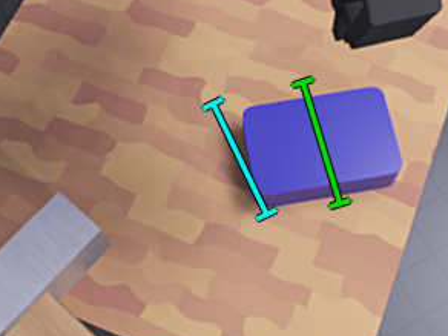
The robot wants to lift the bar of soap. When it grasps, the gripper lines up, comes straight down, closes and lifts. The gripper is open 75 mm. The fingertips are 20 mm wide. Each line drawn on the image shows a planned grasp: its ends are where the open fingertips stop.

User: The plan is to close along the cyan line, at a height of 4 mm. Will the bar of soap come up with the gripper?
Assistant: No.
